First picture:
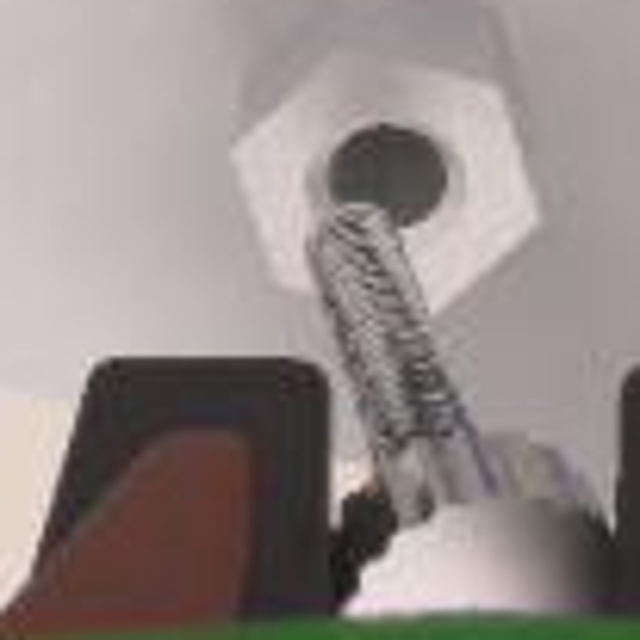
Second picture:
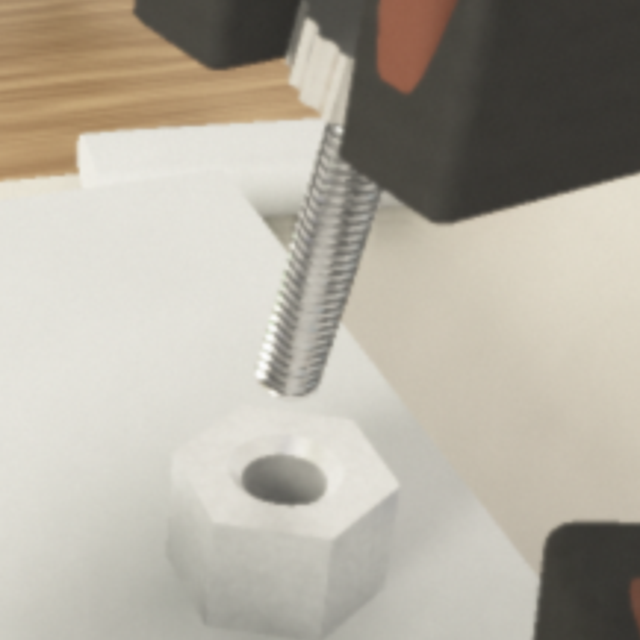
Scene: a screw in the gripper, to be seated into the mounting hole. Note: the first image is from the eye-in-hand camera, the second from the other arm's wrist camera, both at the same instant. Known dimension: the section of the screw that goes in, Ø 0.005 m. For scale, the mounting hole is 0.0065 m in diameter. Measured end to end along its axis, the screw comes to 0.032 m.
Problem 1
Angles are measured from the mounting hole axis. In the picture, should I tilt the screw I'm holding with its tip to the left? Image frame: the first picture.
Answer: No
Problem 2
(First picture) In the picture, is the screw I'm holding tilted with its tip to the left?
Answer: Yes
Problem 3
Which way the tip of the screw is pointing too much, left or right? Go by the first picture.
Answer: It points too much to the left.
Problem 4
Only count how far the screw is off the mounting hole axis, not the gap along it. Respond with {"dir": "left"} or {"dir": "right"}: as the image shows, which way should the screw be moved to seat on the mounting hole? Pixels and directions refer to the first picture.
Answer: {"dir": "right"}
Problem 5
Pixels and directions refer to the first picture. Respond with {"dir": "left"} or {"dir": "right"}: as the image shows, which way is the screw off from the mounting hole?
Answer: {"dir": "left"}
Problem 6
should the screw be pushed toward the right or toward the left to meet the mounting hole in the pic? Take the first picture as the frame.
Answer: toward the right
